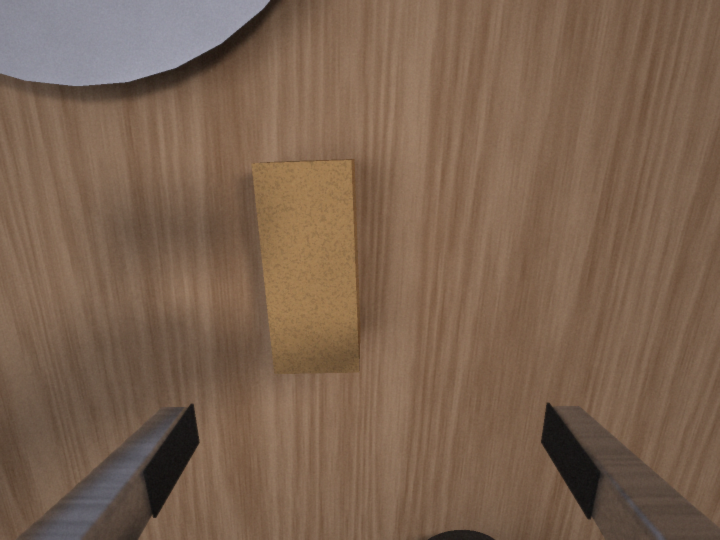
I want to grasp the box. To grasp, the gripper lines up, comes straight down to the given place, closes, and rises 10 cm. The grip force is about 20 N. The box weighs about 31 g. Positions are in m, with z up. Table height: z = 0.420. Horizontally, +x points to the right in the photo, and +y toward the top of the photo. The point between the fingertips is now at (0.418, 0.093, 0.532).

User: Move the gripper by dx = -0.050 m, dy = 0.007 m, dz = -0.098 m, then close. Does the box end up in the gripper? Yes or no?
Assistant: No

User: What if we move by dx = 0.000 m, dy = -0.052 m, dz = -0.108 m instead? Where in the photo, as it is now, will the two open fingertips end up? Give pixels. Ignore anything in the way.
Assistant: (295, 369) and (438, 368)

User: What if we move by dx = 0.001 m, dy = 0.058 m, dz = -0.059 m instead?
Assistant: (254, 149) and (489, 145)
